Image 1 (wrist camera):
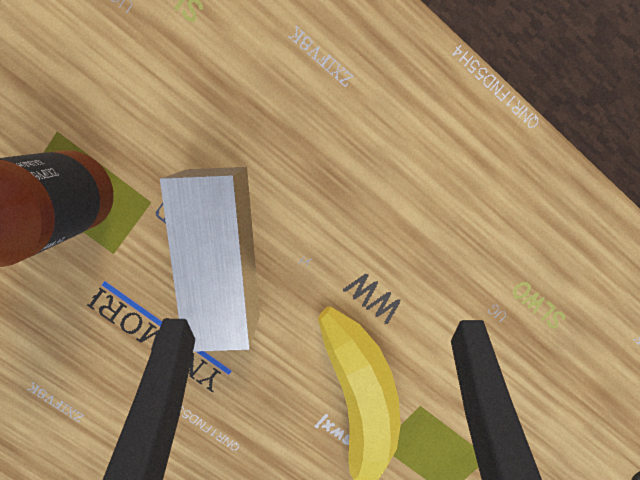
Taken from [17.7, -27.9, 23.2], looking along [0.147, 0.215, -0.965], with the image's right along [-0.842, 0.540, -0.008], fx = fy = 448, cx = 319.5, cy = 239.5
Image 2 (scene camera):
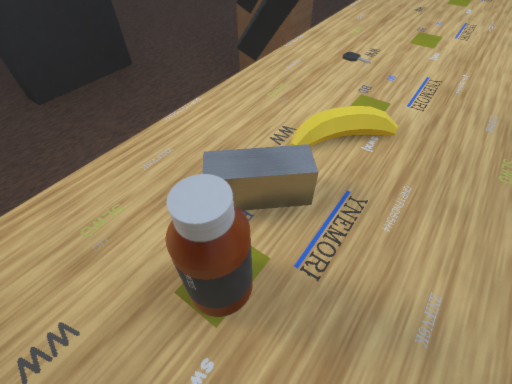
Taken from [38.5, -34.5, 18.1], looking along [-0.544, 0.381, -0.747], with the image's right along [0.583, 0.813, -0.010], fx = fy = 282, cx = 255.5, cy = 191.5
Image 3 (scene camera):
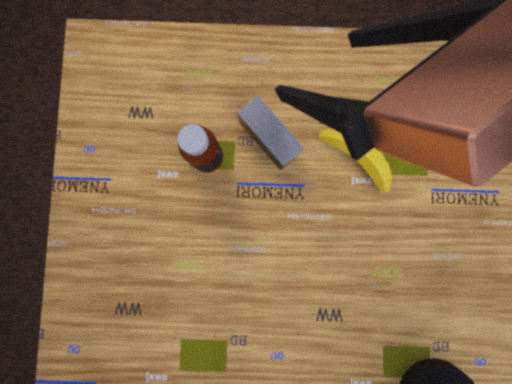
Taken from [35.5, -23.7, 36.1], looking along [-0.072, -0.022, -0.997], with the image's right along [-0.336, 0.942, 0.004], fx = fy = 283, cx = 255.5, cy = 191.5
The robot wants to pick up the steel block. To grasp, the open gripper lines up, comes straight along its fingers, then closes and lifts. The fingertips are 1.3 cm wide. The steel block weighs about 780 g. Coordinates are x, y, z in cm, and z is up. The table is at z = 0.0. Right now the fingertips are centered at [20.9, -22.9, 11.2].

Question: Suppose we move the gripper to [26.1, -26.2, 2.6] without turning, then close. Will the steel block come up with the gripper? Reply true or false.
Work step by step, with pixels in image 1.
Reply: Open fingertips: [115, 248] and [276, 249]
Their height above the table: 2.6 cm
Way in: clear.
The fingers overlap it by 1.9 cm from their tips.
Width at the pads: 3.1 cm
Once gripped, the pads press on it head-on.
Weight: about 780 g
Center of mass: [216, 256]
The pads can hold that.
Answer: true
